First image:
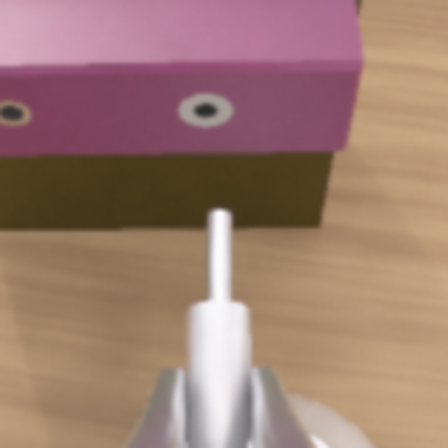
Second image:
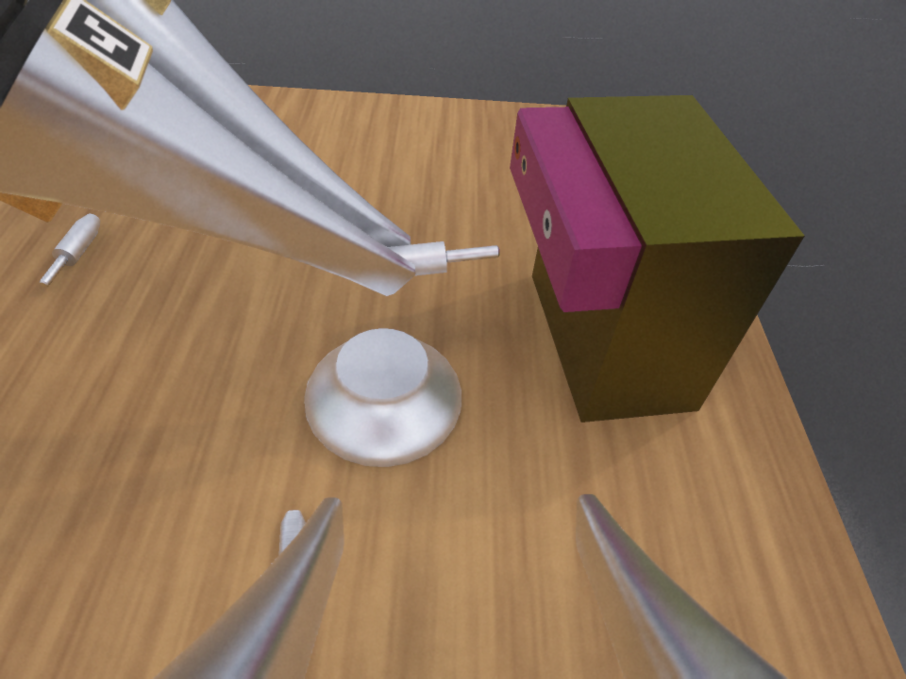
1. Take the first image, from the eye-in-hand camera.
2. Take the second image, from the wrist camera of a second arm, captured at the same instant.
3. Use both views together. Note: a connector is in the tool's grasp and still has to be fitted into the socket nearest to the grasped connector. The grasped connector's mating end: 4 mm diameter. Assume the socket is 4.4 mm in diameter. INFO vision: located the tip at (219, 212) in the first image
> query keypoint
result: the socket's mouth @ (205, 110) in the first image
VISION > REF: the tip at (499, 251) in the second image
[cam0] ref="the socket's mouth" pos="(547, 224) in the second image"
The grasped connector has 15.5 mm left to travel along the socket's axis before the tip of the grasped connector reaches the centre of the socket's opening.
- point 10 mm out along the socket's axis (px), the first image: (206, 158)
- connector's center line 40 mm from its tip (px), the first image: (217, 444)
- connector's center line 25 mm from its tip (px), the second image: (424, 259)
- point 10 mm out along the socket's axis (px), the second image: (517, 225)
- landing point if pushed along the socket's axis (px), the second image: (544, 248)
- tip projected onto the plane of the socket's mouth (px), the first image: (217, 138)
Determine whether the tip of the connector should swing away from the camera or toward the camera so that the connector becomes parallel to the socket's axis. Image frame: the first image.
away
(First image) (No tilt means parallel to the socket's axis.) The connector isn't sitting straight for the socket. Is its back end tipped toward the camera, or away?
Away
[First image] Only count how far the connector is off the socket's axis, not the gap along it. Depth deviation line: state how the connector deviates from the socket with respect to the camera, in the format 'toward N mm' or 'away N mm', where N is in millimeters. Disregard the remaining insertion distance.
away 8 mm
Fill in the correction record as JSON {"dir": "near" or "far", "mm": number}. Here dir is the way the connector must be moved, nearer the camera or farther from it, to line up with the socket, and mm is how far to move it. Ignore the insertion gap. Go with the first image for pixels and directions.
{"dir": "near", "mm": 8}
